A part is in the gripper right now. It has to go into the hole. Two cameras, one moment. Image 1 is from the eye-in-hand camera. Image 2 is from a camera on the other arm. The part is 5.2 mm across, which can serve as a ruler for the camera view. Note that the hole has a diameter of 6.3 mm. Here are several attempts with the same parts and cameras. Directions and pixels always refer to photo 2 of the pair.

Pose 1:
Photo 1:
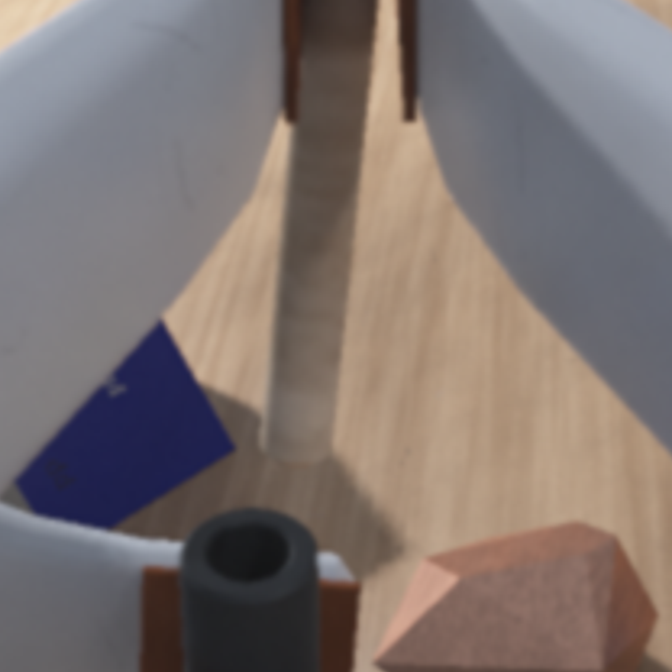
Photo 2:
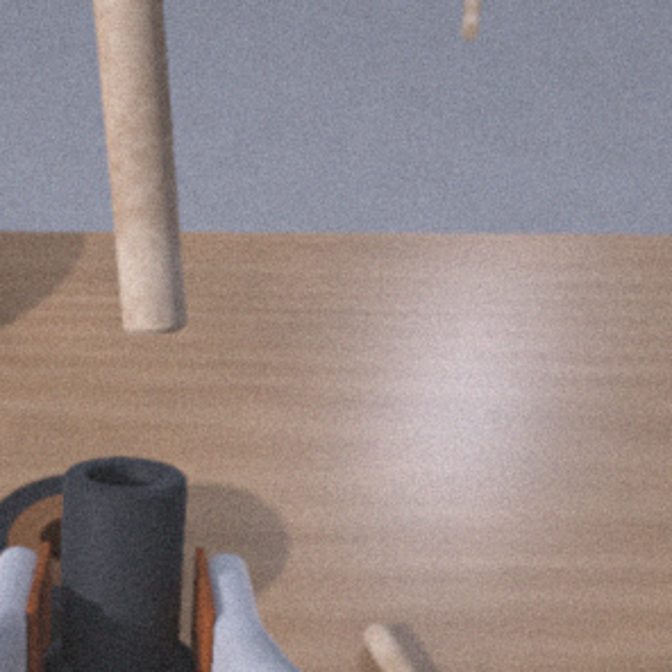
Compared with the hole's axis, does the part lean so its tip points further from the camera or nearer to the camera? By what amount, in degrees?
nearer, 5°

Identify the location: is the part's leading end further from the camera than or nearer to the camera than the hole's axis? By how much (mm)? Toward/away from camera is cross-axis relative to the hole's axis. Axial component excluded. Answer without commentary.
further, 4 mm
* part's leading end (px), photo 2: (156, 332)
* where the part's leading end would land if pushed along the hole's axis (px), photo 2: (151, 460)
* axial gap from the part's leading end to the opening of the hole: 11 mm

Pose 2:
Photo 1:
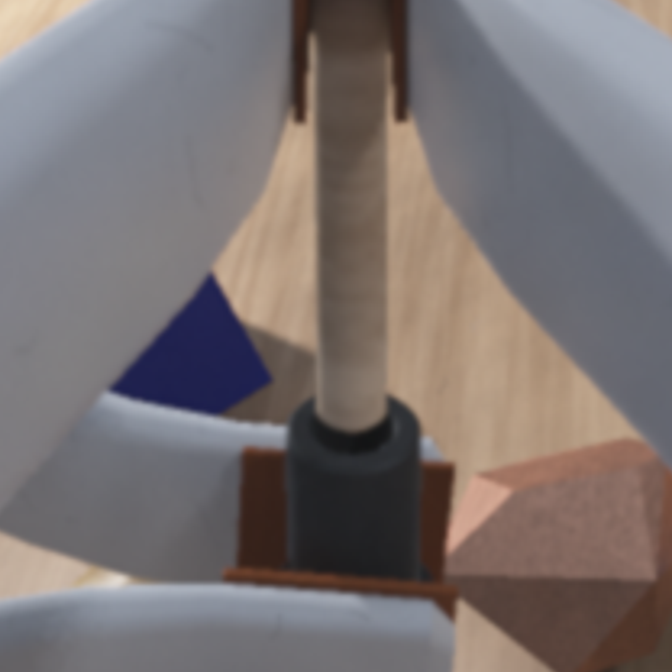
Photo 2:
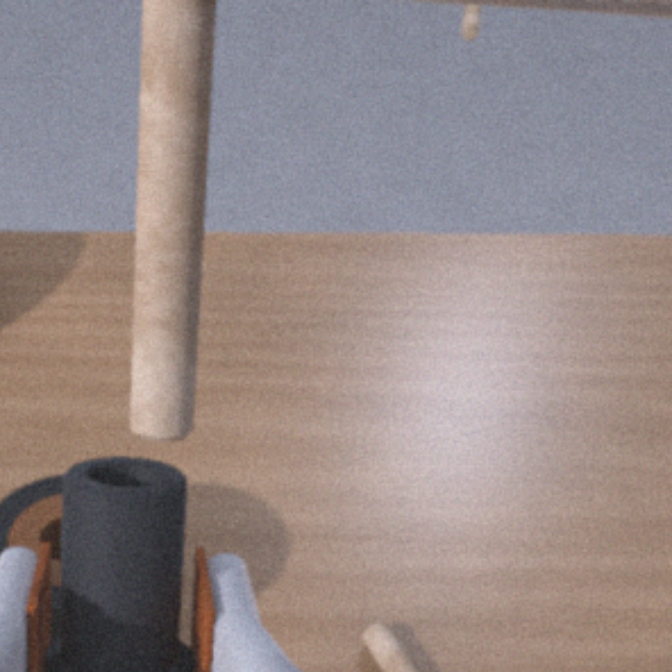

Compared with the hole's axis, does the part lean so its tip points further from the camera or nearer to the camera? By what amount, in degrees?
0°
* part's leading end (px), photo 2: (161, 434)
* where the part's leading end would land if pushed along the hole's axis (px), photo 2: (159, 474)
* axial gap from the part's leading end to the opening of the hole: 3 mm

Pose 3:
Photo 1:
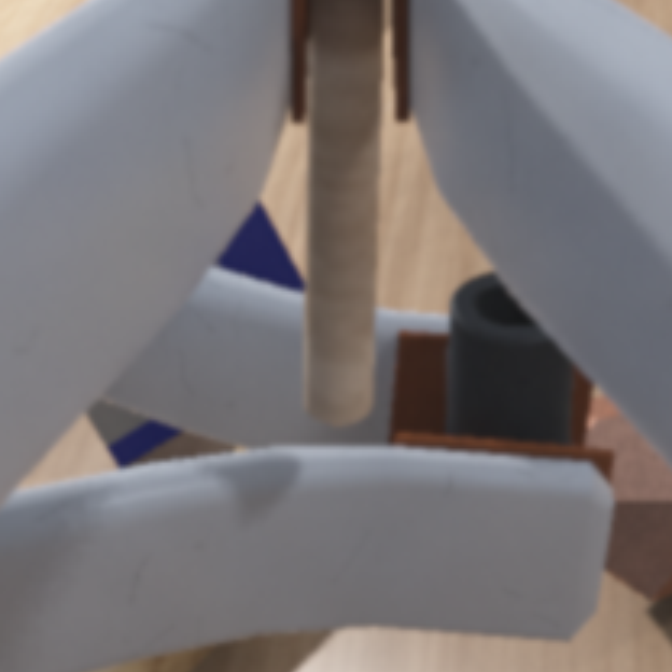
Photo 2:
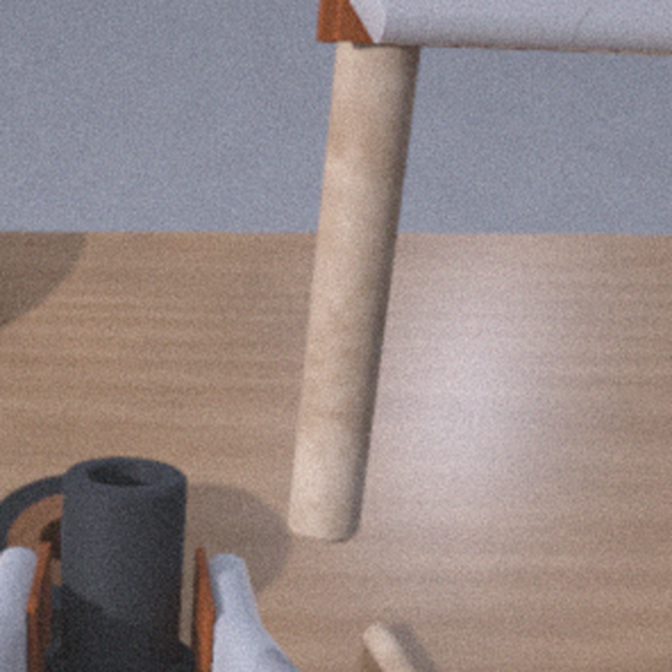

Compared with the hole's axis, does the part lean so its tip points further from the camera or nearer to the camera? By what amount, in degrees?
nearer, 2°

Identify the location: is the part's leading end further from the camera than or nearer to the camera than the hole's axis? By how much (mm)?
nearer, 12 mm
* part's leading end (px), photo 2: (322, 534)
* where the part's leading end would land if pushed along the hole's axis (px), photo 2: (322, 537)
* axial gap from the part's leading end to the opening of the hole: 0 mm

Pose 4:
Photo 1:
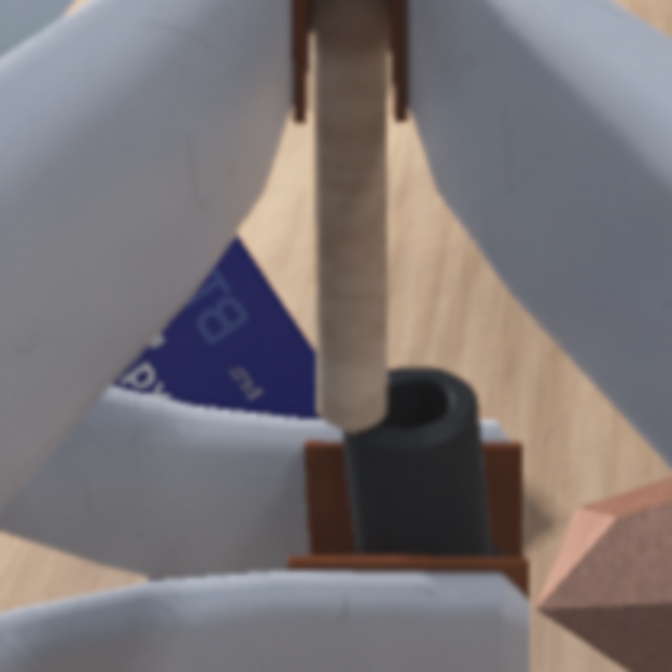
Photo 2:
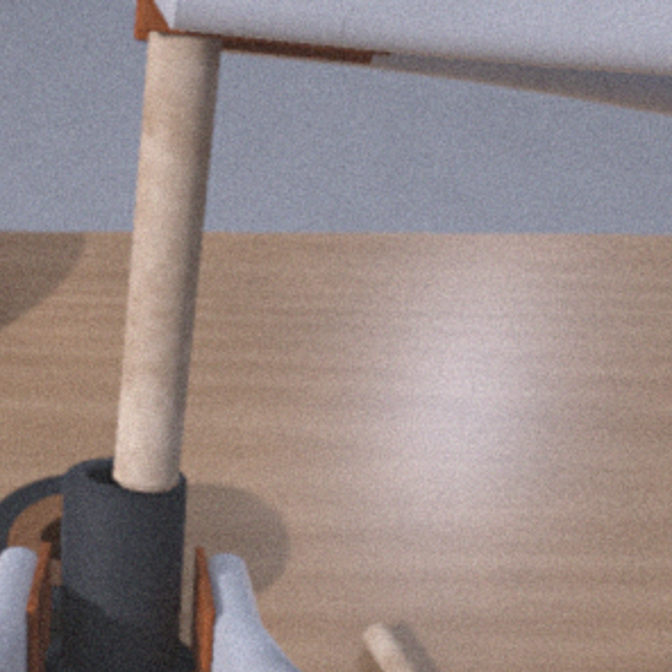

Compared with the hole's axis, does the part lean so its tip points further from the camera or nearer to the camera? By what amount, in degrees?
nearer, 6°

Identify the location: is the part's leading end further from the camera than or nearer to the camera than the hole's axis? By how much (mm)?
nearer, 4 mm
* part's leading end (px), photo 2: (145, 485)
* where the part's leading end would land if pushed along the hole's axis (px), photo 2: (145, 490)
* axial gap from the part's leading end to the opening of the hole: 0 mm

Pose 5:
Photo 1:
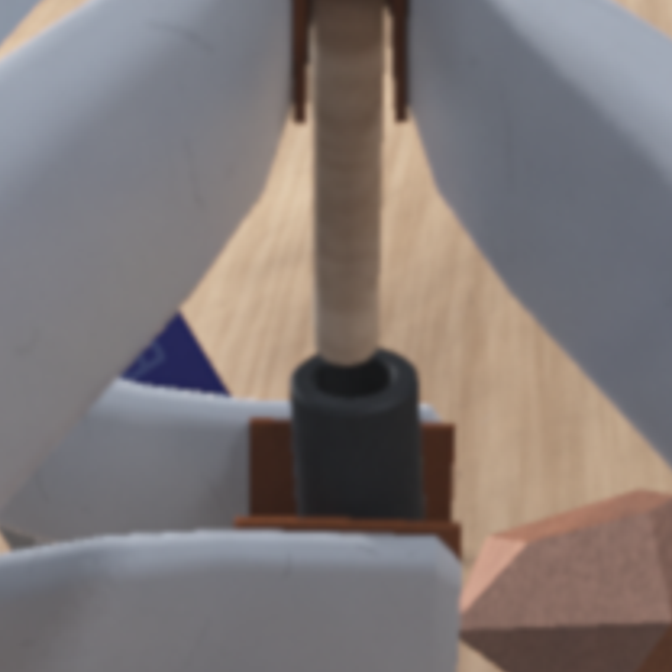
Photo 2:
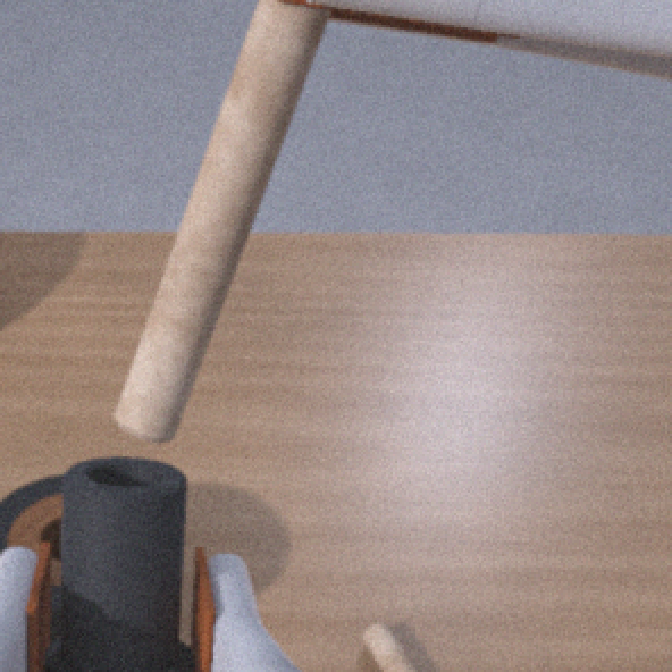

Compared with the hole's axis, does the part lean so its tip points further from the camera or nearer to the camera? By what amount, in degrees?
nearer, 4°

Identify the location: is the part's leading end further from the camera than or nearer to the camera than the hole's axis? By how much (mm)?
0 mm
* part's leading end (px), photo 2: (142, 433)
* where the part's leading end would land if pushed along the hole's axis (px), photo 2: (140, 475)
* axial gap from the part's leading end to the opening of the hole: 4 mm
